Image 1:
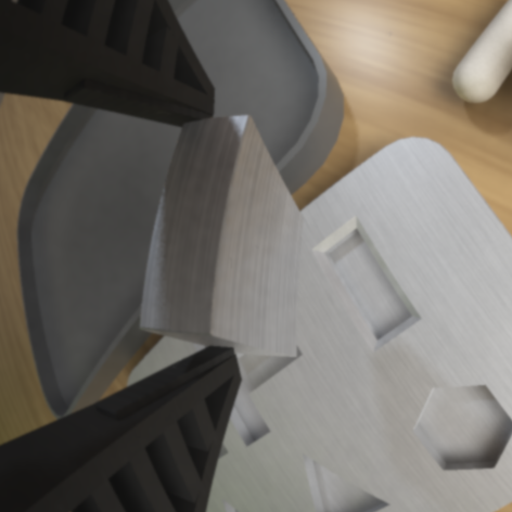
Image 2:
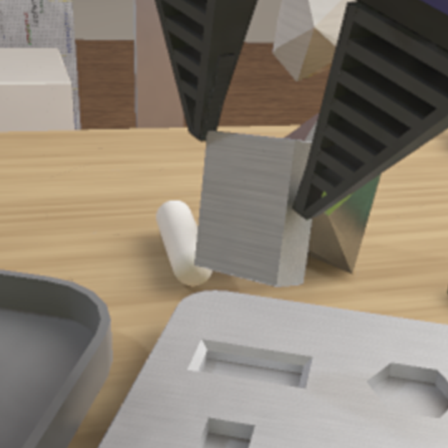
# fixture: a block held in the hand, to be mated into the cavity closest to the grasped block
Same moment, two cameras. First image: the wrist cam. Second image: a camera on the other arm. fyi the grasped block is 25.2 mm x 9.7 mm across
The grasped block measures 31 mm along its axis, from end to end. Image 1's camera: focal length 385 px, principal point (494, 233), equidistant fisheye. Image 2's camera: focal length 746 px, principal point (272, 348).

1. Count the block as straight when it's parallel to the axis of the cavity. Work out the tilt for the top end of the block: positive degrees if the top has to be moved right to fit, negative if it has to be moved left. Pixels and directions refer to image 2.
-3°
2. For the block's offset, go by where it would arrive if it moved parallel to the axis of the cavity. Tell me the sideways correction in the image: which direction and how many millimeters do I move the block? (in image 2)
Right, 2.7 mm
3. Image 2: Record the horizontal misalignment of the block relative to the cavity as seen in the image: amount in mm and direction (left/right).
2.7 mm left
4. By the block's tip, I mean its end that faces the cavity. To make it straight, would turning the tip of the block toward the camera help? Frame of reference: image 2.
No
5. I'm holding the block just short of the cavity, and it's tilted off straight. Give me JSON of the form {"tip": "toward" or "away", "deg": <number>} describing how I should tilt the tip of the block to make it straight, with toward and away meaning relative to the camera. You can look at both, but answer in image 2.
{"tip": "away", "deg": 19}
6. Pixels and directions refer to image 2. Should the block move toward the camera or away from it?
away
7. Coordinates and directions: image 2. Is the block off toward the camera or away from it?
toward
